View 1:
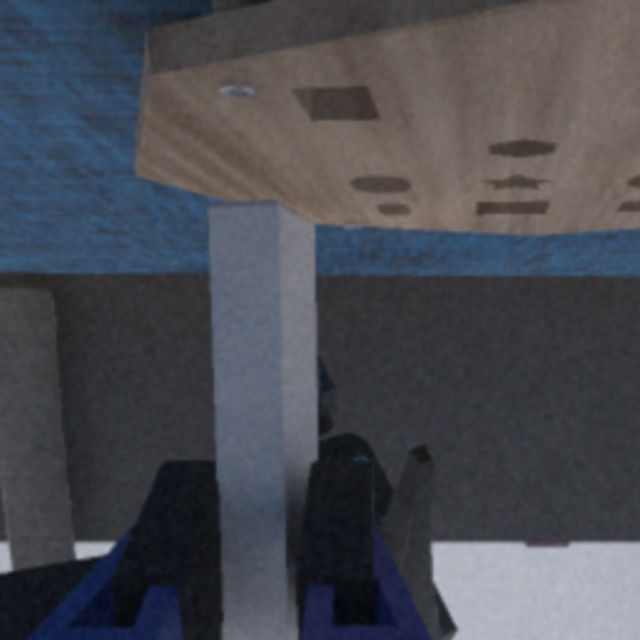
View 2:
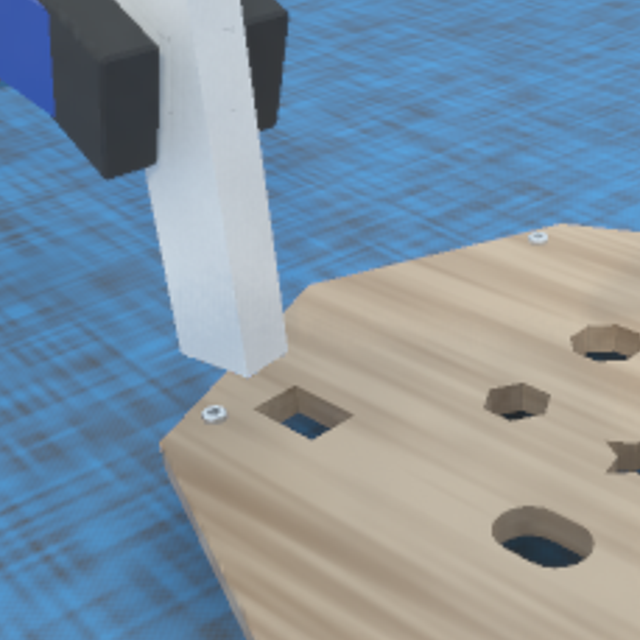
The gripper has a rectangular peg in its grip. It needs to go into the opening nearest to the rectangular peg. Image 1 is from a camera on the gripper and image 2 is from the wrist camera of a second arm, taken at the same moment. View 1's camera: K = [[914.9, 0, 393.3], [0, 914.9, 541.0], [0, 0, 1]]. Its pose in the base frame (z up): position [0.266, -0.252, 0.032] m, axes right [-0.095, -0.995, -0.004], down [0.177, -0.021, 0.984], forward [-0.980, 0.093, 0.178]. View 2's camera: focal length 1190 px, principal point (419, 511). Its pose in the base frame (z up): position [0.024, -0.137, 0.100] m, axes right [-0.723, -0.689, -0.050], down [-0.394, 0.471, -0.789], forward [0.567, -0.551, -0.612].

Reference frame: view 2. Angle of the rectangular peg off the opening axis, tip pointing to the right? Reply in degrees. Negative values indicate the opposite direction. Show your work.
Tip at (235, 357)
30 mm back along its center line: (201, 158)
If it were straight, that would be at (202, 159)
The difference has a component of 0.4 px to the left
At about 7.67 px/mm, that's 0.4 / 7.67 = 0.1 mm
Its rear end leans asin(0.1 / 30) = 0° that way
Answer: 0
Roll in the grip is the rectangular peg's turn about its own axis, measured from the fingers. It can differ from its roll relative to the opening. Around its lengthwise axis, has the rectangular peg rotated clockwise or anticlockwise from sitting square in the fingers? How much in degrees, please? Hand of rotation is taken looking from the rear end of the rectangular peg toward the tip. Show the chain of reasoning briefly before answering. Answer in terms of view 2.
Across its tip, its midline runs from (218, 367) to (251, 347)
Square in the fingers, that would run from (215, 365) to (255, 348)
So it's rolled about 14° anticlockwise
Answer: 14° anticlockwise
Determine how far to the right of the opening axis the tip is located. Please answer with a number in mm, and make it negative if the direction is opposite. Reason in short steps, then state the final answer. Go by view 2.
Tip at (235, 357), opening at (303, 412)
Gap along the axis ≈ 12.7 mm
Pushed straight in, it lands at (247, 428)
Its miss has a component of 58.0 px to the left
Scale that way ≈ 6.5 px/mm
Offset = 58.0 / 6.5 = 8.9 mm
Answer: -8.9
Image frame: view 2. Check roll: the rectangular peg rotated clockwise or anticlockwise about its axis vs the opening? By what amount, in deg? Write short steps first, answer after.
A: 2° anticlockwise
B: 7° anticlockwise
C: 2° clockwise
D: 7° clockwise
Across its tip, its midline runs from (218, 367) to (251, 347)
Matched to the opening, that would run from (216, 366) to (253, 347)
So it's rolled about 7° anticlockwise
Answer: B
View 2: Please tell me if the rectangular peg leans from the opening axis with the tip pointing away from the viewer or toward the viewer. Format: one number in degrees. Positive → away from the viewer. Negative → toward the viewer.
-1
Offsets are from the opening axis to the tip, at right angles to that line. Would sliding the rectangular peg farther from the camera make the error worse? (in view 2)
No
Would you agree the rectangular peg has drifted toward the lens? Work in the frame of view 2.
Yes
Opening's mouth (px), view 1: (338, 104)
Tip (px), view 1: (263, 210)
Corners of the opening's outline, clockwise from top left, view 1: (289, 88), (367, 86), (381, 119), (311, 121)
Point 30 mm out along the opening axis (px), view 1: (339, 356)
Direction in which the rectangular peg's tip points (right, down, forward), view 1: [0.00, -0.99, -0.17]
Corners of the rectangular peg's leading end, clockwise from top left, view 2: (190, 356), (222, 337), (281, 357), (248, 378)
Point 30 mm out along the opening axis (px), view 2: (280, 232)
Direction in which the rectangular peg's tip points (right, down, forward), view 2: [0.05, 0.80, 0.60]
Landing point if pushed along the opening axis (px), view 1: (261, 98)
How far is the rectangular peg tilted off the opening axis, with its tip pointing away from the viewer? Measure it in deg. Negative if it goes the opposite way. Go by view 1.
1
